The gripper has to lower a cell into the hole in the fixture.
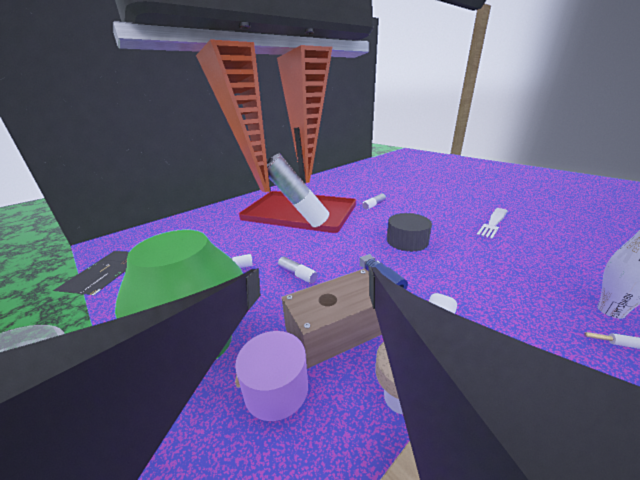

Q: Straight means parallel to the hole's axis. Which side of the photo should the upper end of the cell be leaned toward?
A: The right.
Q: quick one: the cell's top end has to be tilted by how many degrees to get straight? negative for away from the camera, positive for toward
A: -7°
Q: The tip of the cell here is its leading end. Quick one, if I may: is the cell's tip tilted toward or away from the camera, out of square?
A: Away
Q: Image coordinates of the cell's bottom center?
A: [320, 219]
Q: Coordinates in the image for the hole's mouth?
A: [327, 299]
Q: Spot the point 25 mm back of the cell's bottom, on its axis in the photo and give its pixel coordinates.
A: [297, 192]
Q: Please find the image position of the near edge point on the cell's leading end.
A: [321, 224]
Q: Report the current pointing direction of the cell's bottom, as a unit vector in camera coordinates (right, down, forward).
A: [0.59, 0.65, 0.48]
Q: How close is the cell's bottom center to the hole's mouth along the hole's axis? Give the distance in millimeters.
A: 73 mm
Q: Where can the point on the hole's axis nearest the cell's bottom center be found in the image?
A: [325, 217]
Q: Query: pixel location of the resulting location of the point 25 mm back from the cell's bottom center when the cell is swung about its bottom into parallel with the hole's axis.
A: [319, 183]
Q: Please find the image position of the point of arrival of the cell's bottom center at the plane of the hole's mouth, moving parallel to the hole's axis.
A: [323, 302]
